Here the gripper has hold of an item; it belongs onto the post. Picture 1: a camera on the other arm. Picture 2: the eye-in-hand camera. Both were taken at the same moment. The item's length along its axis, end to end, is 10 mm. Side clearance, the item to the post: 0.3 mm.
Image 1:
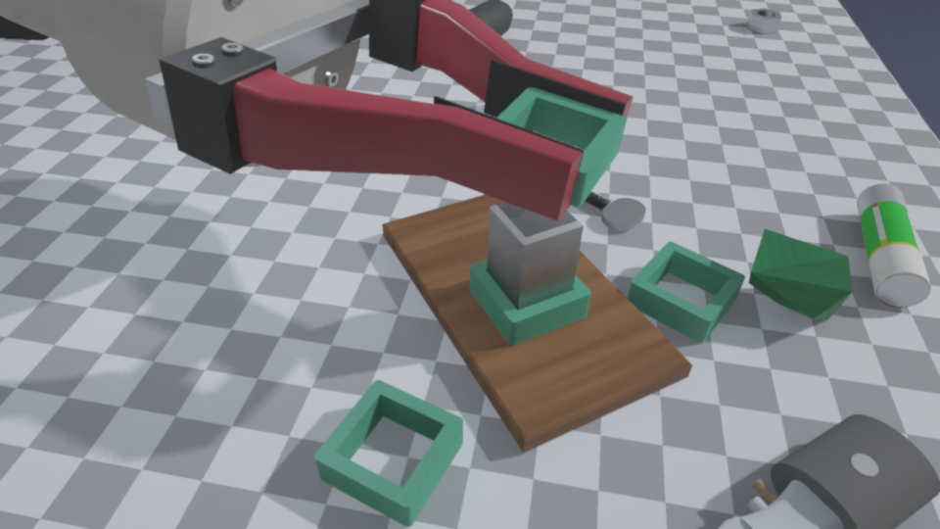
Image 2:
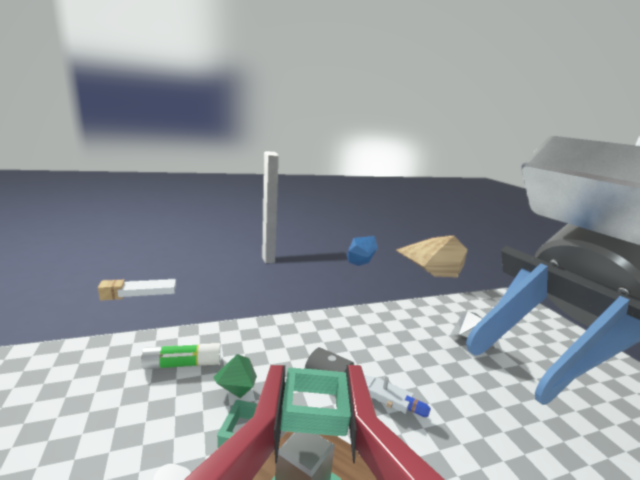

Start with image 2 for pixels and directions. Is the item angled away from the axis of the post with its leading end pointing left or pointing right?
left
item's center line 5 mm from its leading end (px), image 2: x=315, y=399
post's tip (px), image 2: x=306, y=446
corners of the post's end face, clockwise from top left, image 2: x=302, y=425, x=331, y=443, x=310, y=470, x=280, y=449
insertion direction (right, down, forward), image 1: [-0.01, 0.75, 0.66]
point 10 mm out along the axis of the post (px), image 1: x=539, y=180
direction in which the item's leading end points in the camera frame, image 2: [-0.12, 0.95, 0.30]
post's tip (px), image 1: x=536, y=212

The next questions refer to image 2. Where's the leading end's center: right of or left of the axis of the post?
right

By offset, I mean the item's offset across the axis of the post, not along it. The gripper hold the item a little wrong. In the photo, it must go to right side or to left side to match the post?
Left side
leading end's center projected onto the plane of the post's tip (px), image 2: x=311, y=440
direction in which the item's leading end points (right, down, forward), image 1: [-0.04, 0.71, 0.71]

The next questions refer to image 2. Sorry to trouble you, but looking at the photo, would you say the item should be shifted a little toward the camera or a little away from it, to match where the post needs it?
toward

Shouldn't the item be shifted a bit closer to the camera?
Yes
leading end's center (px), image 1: x=550, y=161
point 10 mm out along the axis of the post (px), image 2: x=307, y=428
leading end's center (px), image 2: x=314, y=409

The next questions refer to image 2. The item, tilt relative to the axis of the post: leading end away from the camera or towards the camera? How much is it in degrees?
towards, 3°

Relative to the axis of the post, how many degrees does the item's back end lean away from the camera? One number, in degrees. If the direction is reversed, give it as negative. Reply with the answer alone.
3
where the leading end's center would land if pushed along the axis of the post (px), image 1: x=543, y=220
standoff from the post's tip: 18 mm
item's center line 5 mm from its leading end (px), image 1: x=552, y=143

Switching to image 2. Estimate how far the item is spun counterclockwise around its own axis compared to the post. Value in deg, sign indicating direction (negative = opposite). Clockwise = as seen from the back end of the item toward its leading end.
33

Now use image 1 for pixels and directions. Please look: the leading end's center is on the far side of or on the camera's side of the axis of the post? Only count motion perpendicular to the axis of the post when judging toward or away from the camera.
camera's side

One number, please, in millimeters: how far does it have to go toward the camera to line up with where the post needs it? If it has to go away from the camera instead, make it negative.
-3 mm
